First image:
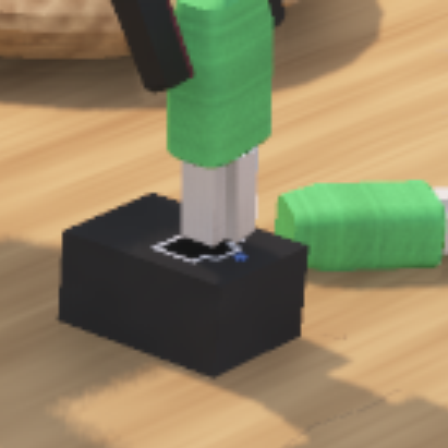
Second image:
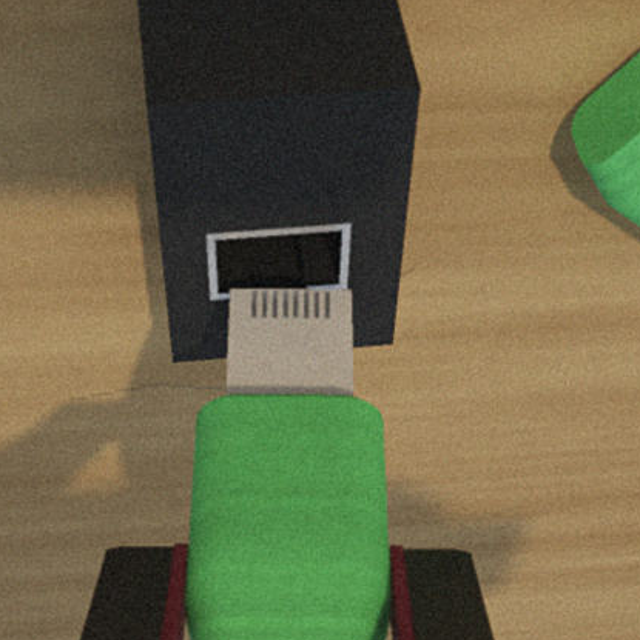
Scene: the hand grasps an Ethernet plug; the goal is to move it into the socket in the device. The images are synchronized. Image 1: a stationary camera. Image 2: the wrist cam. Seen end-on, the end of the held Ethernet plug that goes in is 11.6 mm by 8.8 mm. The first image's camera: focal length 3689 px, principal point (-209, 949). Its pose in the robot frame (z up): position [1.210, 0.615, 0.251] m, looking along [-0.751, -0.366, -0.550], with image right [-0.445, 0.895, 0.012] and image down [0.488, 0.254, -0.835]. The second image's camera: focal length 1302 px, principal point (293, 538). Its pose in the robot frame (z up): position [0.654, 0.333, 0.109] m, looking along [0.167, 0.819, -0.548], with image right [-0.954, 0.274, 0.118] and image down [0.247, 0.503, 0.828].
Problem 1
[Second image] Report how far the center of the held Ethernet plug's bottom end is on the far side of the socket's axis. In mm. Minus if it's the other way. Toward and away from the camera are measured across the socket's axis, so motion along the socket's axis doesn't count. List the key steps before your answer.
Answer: The second image: tip at (290, 311), socket at (278, 262)
The first image: tip at (218, 228), socket at (198, 243)
Let g be the gap along the axis, d the offset away from the second image's camera, and s the offset to the right in the second image
s ≈ 0.4 mm
In the second image it looks 4.8 mm out along the axis: 0.7 g + 0.71 d = 4.8
In the first image it looks 2.7 mm out along the axis: 0.93 g - 0.19 d + 0.33 s = 2.7
Solving: g = 3.4 mm, d = 3.4 mm
Answer: 3.4
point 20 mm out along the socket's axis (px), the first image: (207, 126)
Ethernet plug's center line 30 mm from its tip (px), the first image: (219, 57)
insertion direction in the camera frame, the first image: [-0.01, 0.83, 0.55]
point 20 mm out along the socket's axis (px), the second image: (303, 421)
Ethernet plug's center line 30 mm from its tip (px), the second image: (288, 569)
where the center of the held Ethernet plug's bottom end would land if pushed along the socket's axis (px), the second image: (286, 286)
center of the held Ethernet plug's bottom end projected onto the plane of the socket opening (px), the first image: (217, 248)

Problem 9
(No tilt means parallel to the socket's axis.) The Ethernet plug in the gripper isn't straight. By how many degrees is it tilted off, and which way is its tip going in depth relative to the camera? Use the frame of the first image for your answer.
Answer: 6°, tip away from the camera
